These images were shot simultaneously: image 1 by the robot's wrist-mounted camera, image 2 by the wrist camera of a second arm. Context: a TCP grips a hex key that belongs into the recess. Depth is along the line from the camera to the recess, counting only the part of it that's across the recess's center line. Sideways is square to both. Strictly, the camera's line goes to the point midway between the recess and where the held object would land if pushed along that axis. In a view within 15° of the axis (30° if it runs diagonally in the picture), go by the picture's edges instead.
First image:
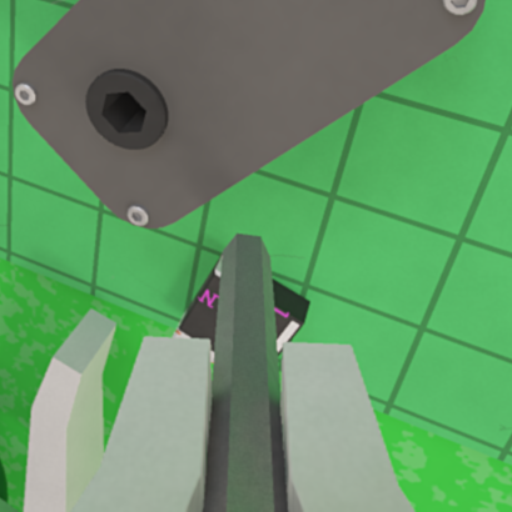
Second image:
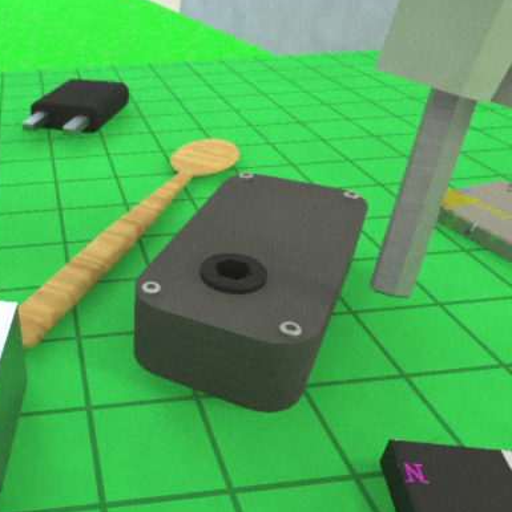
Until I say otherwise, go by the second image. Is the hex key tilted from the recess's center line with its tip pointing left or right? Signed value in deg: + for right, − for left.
-1

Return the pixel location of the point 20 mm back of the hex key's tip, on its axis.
(418, 200)

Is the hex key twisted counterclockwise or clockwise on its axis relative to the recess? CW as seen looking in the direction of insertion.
Clockwise

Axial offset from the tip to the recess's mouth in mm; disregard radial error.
3 mm

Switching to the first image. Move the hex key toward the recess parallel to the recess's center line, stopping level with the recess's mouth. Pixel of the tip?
(251, 242)

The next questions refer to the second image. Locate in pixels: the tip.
(388, 293)

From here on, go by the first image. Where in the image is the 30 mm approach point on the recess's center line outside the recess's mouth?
(34, 209)

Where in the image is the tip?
(246, 252)

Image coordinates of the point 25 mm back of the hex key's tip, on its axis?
(246, 329)

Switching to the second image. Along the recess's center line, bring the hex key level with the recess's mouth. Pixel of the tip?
(384, 304)

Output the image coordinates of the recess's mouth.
(233, 269)

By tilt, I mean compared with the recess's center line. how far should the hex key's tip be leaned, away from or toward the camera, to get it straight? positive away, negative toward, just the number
+22°

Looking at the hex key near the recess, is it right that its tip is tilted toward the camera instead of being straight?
Yes

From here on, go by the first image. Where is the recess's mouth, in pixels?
(123, 112)

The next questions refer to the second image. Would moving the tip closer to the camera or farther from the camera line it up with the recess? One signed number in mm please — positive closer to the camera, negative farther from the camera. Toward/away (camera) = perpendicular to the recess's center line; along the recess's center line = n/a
-2

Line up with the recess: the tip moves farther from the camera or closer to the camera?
Farther

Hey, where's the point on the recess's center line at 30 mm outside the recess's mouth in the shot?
(251, 149)

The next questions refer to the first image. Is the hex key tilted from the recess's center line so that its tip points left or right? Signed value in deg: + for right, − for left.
-6
